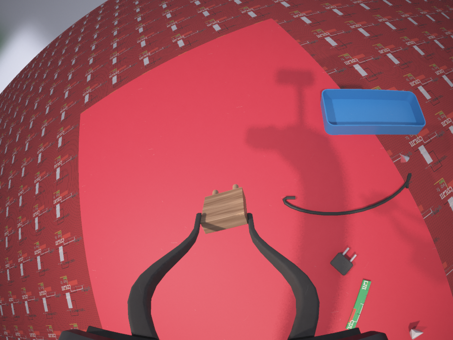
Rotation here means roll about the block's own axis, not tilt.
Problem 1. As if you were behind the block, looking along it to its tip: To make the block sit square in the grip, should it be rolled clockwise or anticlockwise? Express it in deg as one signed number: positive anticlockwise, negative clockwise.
-18

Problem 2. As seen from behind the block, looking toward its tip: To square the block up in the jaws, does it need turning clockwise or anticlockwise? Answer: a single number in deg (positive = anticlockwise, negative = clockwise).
-18

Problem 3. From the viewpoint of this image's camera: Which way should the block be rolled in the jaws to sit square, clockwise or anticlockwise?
clockwise
